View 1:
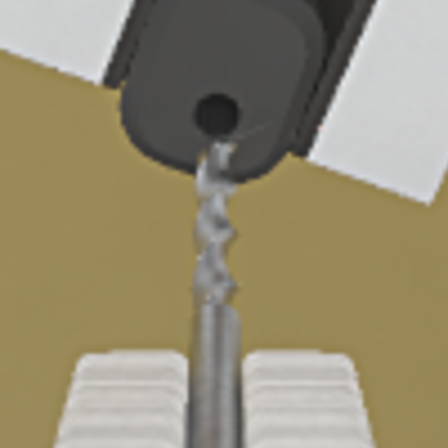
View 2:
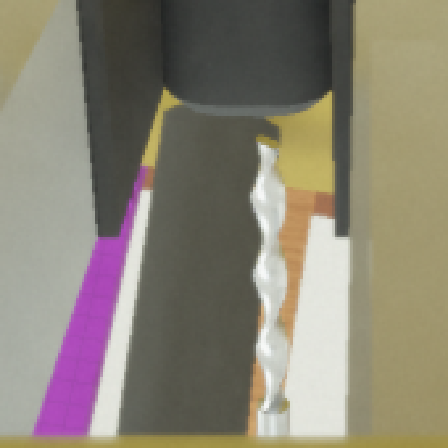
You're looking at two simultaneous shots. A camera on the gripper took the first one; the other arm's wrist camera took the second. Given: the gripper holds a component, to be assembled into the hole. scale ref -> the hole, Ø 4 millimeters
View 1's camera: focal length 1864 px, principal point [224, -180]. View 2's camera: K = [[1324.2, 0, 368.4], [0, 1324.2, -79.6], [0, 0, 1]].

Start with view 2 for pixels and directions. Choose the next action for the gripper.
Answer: It's lined up and straight, so slide it straight in.
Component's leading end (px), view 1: [217, 151]
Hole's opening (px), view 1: [217, 117]
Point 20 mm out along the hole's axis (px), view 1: [216, 213]
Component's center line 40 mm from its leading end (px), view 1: [215, 400]
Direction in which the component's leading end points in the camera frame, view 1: [0.00, -0.21, 0.98]
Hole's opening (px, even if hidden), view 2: [266, 69]
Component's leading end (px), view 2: [267, 142]
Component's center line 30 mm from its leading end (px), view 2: [273, 401]
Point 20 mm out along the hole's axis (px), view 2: [270, 251]
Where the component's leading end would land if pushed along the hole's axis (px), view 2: [266, 69]
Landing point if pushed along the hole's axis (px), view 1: [217, 117]
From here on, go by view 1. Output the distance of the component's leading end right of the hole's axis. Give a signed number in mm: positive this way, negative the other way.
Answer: 0.0
